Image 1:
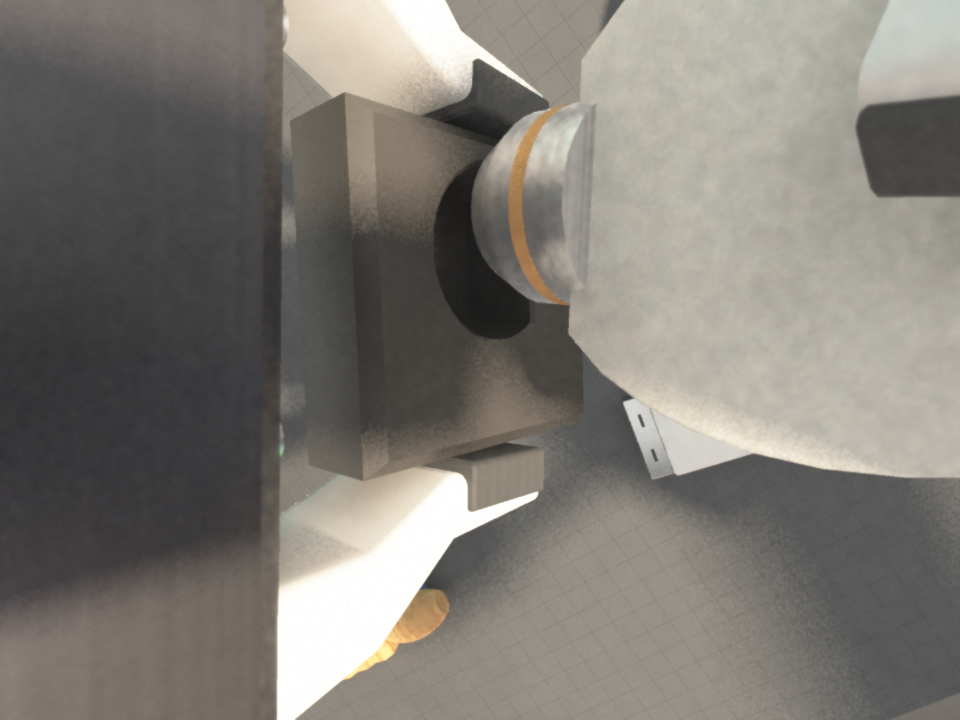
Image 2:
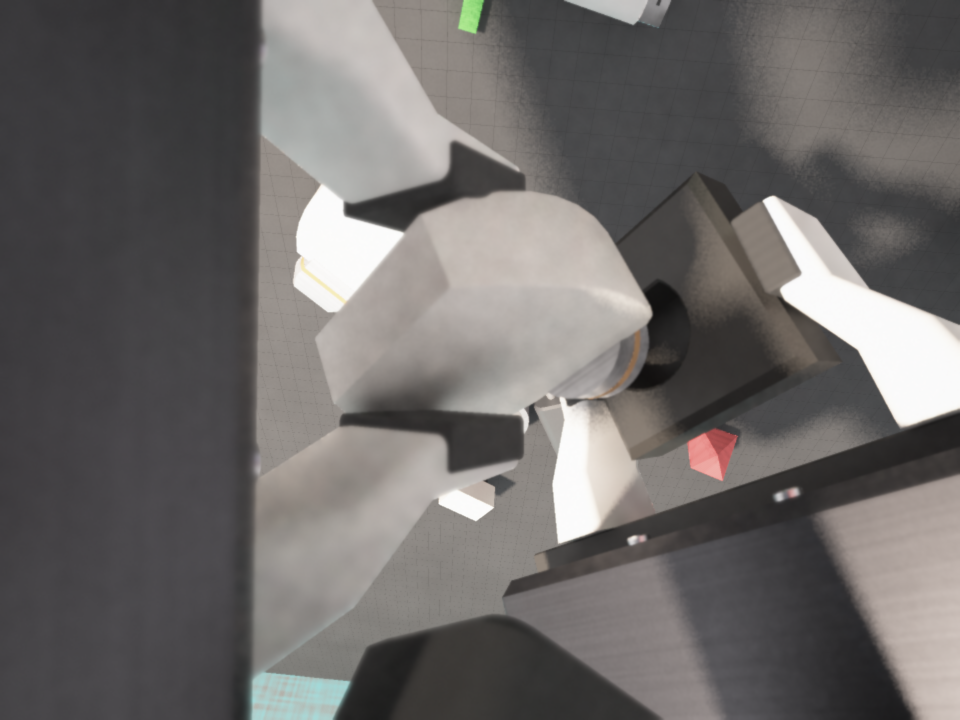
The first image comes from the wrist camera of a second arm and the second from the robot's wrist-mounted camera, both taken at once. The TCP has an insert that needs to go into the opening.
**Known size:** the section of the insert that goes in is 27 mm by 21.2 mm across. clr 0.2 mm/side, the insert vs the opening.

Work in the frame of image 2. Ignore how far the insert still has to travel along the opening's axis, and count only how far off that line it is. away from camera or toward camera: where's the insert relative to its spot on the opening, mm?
away from camera, 5 mm
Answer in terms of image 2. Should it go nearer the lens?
Yes
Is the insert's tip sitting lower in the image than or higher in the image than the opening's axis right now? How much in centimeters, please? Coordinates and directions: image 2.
lower, 0.3 cm
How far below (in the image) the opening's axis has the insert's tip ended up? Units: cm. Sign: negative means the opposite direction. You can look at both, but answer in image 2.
0.3
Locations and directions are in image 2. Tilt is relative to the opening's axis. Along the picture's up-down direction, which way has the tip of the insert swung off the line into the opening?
Downward
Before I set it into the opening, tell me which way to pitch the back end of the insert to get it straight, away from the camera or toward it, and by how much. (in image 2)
Away from the camera by 6°
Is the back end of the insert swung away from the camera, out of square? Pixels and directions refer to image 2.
No
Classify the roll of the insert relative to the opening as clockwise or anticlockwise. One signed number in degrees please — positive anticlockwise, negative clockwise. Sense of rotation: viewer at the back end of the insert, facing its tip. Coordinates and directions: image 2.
1
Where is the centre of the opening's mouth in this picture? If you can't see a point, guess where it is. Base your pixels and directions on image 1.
(500, 253)
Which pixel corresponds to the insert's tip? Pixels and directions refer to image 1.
(520, 212)
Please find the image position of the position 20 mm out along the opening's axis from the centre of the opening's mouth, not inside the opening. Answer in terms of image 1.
(612, 237)
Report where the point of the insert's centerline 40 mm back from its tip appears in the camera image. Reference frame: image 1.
(809, 191)
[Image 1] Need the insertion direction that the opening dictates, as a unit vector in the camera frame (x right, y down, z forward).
[-0.73, -0.02, 0.69]
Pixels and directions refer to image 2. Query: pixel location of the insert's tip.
(610, 344)
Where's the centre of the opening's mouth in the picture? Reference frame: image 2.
(637, 333)
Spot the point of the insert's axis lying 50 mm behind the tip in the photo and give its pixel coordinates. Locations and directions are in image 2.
(468, 327)
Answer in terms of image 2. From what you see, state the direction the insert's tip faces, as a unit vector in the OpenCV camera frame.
[0.69, 0.04, 0.72]
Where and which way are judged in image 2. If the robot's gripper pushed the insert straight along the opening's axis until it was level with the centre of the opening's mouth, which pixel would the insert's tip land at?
(619, 344)
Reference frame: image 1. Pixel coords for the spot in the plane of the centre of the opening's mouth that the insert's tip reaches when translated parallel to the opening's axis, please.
(501, 216)
